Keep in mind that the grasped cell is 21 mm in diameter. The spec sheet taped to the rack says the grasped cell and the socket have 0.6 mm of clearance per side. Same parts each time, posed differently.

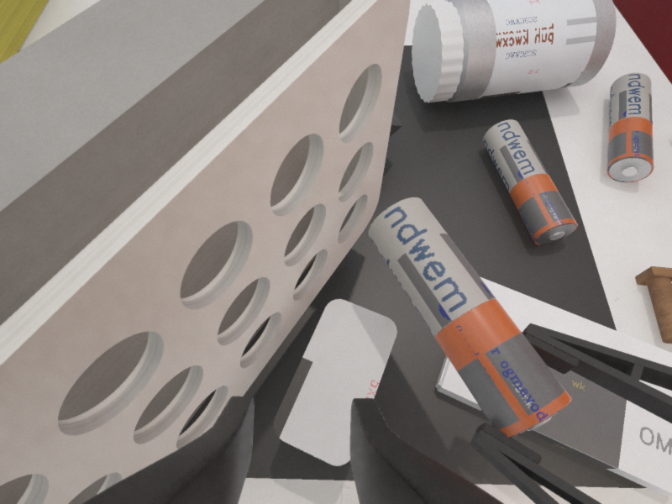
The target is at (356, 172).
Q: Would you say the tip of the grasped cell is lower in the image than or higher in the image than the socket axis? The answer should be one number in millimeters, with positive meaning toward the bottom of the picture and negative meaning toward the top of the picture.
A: +7.4
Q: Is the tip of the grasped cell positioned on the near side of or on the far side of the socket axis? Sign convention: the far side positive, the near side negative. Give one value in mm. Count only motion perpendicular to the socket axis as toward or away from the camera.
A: +1.8
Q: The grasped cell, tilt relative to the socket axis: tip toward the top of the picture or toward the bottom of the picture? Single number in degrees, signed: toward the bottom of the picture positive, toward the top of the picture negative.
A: -23.8
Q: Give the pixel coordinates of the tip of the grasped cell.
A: (395, 218)
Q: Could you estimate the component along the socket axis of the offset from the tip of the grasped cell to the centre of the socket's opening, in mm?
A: 18.7 mm

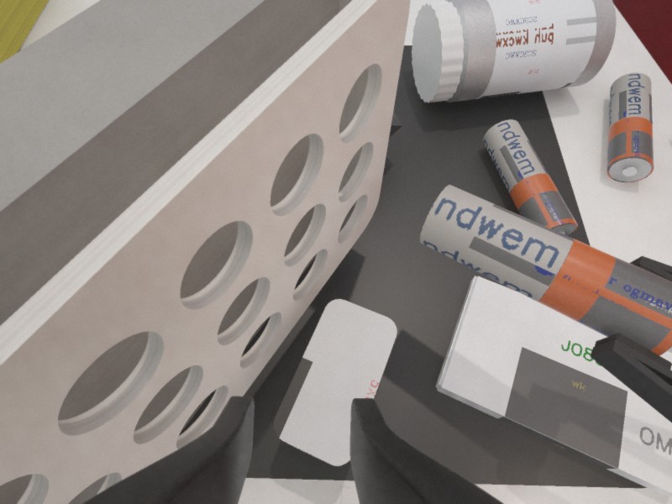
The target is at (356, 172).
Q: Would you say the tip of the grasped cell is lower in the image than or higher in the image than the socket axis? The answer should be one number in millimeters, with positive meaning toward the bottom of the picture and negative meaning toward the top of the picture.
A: +0.2
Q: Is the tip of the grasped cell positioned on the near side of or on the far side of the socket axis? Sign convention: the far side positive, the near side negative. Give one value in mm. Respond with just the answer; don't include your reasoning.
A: +4.2
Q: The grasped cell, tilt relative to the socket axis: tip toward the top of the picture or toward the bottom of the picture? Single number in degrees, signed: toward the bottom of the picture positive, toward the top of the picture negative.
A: +2.1
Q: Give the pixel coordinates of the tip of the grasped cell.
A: (434, 213)
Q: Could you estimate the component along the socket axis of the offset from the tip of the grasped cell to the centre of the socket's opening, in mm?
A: 29.2 mm

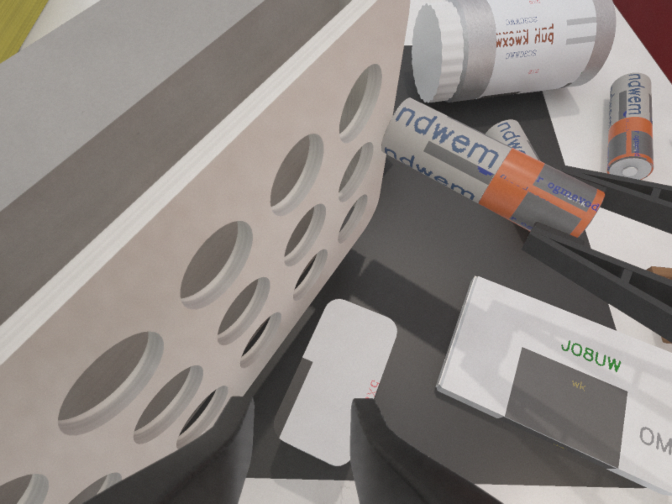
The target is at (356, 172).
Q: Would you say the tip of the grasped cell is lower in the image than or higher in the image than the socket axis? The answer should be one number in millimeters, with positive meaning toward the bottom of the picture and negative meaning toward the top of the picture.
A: -20.3
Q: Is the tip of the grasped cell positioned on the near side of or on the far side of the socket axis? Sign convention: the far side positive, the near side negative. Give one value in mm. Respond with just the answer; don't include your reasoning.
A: +17.0
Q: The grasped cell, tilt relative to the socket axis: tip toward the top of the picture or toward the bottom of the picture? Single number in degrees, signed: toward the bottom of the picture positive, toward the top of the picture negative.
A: -1.9
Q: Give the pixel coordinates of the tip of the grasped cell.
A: (396, 125)
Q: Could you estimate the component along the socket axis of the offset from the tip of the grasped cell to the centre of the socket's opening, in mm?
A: 0.5 mm

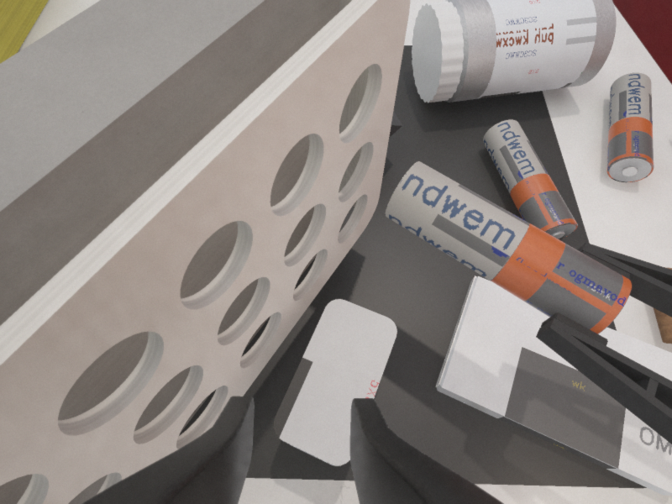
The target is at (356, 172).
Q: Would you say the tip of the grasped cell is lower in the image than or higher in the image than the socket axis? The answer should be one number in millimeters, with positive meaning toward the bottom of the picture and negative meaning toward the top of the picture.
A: -2.1
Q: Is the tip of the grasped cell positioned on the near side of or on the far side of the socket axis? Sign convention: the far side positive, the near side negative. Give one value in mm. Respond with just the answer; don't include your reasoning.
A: +2.7
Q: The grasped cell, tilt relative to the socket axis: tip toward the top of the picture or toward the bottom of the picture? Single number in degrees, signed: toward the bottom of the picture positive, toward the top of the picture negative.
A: -3.3
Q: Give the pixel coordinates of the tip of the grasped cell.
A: (401, 189)
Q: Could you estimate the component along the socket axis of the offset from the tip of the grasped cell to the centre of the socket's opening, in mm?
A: 15.9 mm

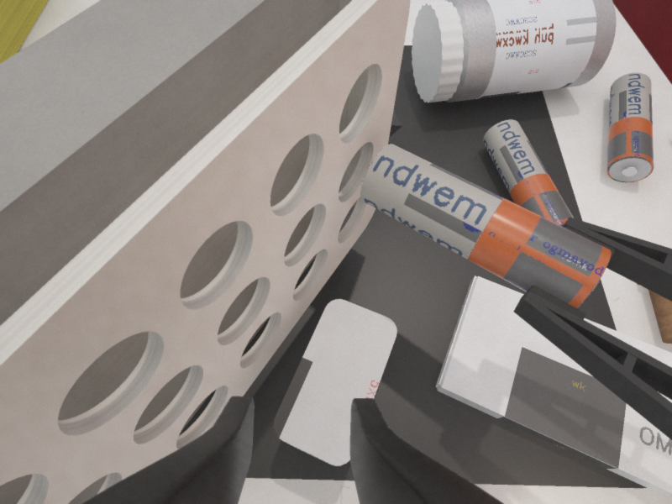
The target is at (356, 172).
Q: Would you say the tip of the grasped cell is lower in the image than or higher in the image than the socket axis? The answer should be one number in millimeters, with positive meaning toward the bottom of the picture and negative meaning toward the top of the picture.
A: -3.1
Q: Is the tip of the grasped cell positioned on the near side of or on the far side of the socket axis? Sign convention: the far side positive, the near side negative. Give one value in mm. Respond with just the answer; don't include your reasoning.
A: +0.5
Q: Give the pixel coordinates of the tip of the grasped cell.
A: (377, 173)
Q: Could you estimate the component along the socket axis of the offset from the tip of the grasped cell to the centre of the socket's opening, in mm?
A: 6.4 mm

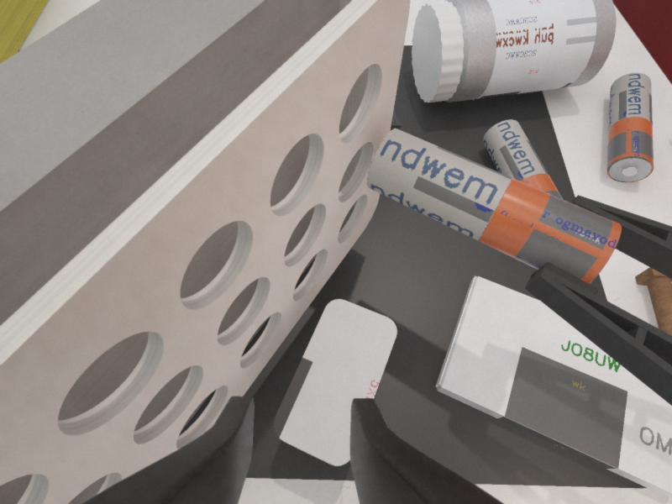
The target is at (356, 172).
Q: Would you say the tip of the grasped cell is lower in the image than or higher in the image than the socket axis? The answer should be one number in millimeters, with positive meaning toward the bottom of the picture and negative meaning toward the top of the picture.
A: -7.9
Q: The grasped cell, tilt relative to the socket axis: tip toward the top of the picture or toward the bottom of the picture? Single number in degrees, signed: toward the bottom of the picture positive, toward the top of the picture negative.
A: +1.8
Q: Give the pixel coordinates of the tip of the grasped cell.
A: (382, 158)
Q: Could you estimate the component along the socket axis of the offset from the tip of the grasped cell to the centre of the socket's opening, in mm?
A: 5.8 mm
